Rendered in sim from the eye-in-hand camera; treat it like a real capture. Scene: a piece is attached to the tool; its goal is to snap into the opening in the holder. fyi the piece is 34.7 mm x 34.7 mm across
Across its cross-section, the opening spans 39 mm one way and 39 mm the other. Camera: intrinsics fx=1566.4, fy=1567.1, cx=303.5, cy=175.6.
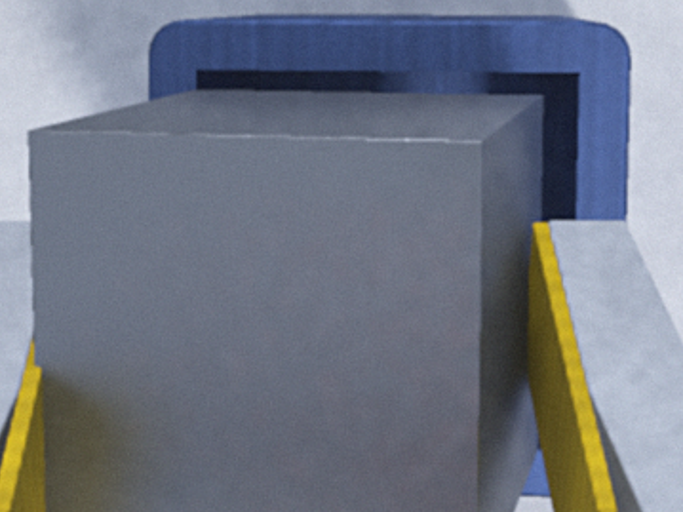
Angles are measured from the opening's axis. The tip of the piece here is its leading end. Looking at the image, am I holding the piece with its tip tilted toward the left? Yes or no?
No
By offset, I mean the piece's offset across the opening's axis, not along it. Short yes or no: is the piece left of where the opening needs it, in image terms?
Yes
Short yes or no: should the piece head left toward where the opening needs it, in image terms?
No
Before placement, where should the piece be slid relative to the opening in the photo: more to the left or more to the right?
It should be slid more to the right.
